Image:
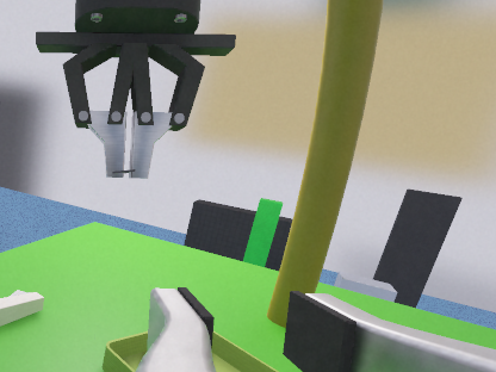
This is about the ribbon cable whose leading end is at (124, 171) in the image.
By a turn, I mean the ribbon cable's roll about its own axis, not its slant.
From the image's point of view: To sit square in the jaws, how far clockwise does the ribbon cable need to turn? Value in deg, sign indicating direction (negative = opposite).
8
